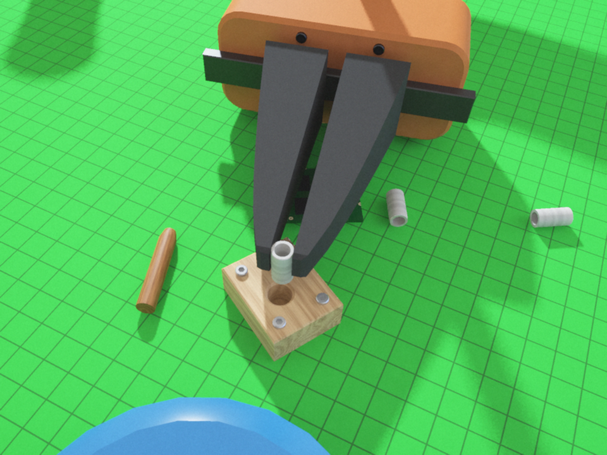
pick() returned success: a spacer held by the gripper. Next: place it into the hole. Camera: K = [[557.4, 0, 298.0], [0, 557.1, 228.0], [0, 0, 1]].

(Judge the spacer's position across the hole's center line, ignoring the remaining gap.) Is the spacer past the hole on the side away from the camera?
Yes
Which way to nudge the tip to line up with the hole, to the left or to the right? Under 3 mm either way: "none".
none
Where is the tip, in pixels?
x=282, y=274
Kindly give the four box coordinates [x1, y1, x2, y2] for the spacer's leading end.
[271, 265, 293, 284]
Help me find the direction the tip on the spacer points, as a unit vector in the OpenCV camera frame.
[-0.02, 0.60, 0.80]
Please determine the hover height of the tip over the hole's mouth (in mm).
6.5 mm
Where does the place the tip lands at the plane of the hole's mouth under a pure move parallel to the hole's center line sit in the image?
x=282, y=285
